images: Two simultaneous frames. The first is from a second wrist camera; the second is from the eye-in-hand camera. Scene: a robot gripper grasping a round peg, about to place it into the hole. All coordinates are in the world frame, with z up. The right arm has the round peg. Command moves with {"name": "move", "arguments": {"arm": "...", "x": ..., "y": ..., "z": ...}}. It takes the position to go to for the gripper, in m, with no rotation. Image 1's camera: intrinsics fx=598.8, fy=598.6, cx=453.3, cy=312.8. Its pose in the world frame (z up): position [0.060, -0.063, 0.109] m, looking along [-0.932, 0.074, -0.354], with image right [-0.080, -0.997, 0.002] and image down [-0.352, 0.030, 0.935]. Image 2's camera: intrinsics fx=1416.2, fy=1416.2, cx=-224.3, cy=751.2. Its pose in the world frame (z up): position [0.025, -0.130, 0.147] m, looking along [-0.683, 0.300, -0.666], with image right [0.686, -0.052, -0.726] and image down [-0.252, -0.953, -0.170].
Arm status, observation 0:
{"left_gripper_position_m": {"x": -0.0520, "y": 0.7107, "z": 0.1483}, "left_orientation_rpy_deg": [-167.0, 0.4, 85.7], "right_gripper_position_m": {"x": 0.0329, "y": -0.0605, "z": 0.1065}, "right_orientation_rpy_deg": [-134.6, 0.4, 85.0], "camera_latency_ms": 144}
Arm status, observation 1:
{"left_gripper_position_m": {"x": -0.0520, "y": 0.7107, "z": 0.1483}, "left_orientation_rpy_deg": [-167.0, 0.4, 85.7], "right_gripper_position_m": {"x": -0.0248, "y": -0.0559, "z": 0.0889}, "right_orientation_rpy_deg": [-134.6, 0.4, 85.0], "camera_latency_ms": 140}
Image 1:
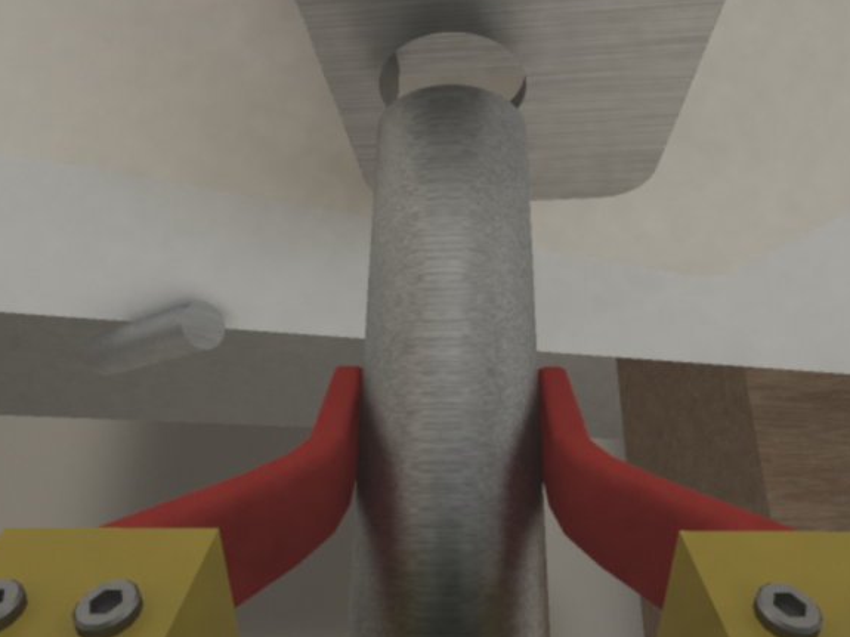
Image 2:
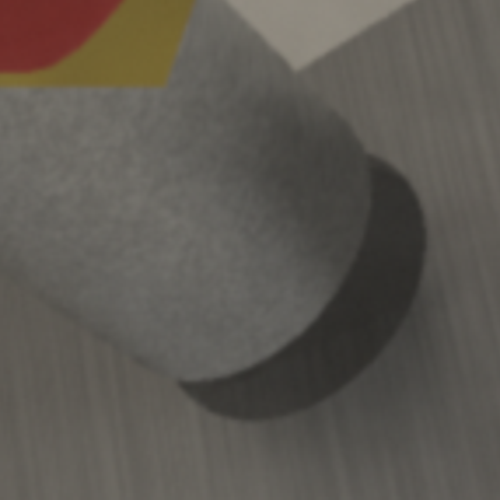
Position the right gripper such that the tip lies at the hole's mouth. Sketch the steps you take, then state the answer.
Now at {"x": -0.0248, "y": -0.0559, "z": 0.0889}
Move by {"x": 0.0001, "y": -0.0001, "z": -0.0092}
x: -0.0248 + 0.0001 = -0.0247
y: -0.0559 - 0.0001 = -0.0560
z: 0.0889 - 0.0092 = 0.0797
Answer: {"name": "move", "arguments": {"arm": "right", "x": -0.0247, "y": -0.0560, "z": 0.0797}}

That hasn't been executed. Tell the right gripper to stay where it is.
{"name": "move", "arguments": {"arm": "right", "x": -0.0248, "y": -0.0559, "z": 0.0889}}
